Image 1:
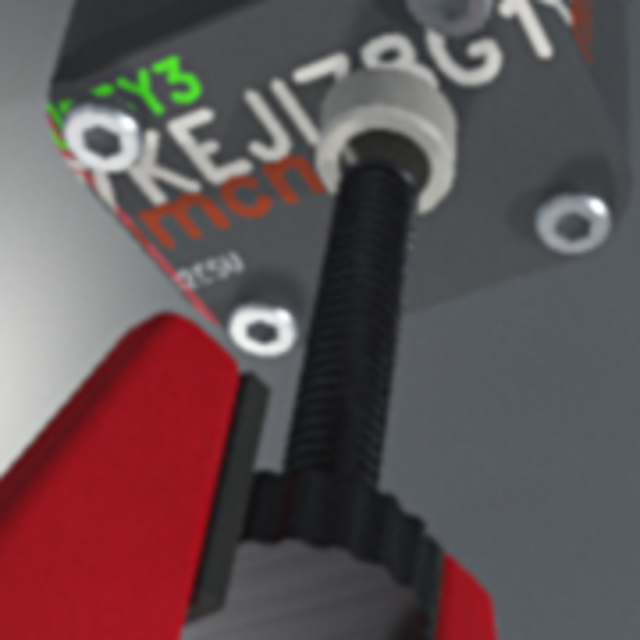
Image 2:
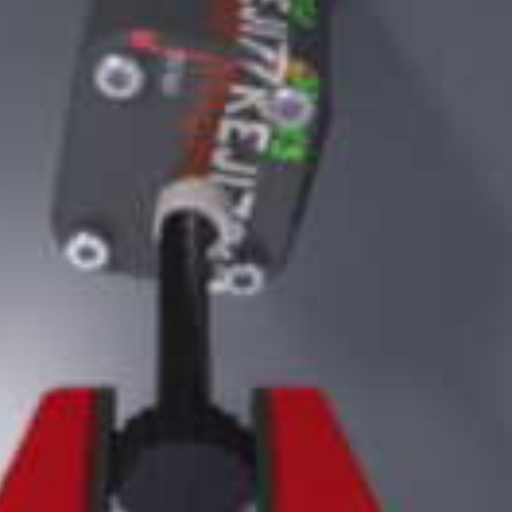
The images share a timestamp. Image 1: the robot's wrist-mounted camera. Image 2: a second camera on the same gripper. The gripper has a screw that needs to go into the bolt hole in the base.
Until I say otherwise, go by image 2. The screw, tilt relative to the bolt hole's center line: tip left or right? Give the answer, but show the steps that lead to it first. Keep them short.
Tip at (183, 225)
30 mm back along its center line: (183, 418)
If it were straight, that would be at (163, 417)
The difference has a component of 19.7 px right
At about 9.68 px/mm, that's 19.7 / 9.68 = 2.0 mm
Its rear end leans asin(2.0 / 30) = 4° that way, so its tip points left
=> Left

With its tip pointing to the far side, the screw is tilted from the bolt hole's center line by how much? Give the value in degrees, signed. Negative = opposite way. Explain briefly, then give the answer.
If it were straight, the screw would be seen about 41° from end-on
It's seen about 42° from end-on
Its rear end leans 42 - 41 = 1° to the far side, so its tip points to the near side
=> -1

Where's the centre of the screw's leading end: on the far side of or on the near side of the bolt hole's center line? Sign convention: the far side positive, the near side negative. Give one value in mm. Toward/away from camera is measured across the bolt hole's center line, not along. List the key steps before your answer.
Image 2: tip at (183, 225), bolt hole at (193, 232)
Image 1: tip at (379, 191), bolt hole at (384, 167)
Let g be the gap along the axis, d the offset away from image 2's camera, and s the offset to the right in image 2
s ≈ -1.3 mm
In image 2 it looks -0.8 mm out along the axis: 0.67 g + 0.75 d = -0.8
In image 1 it looks 1.7 mm out along the axis: 0.63 g - 0.5 d - 0.59 s = 1.7
Solving: g = 0.4 mm, d = -1.4 mm
=> -1.4
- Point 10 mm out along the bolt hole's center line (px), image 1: (374, 267)
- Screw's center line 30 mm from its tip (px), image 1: (324, 506)
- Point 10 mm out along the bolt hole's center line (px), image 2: (188, 290)
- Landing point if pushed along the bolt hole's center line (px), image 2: (183, 223)
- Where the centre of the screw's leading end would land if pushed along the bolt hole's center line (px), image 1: (379, 188)

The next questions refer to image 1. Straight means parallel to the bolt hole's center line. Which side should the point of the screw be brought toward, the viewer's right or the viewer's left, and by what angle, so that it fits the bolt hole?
The viewer's left, 3°

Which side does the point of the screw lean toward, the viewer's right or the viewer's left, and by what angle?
The viewer's right, 3°
